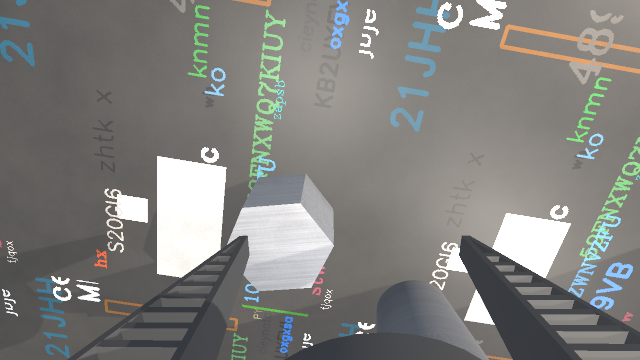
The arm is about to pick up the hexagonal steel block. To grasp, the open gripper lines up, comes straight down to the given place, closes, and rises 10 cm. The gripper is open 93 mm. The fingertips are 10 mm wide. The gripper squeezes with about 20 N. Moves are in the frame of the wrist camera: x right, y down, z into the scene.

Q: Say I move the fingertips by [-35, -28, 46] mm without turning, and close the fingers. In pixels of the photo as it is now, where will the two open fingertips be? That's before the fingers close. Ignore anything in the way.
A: [203, 181] and [365, 180]

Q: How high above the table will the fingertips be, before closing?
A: 16 mm

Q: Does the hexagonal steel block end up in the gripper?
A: No
